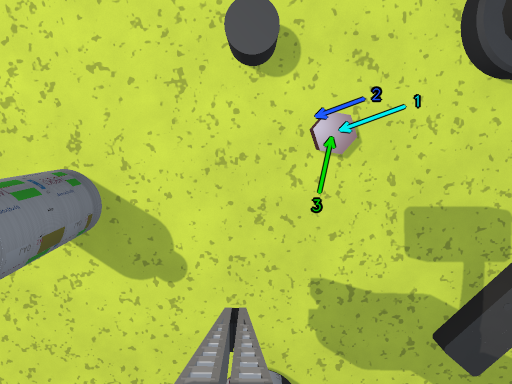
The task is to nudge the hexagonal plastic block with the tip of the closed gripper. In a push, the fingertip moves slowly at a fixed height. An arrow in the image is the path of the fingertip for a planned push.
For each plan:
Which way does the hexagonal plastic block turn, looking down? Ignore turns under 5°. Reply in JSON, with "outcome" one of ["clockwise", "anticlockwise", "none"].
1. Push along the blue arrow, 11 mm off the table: {"outcome": "anticlockwise"}
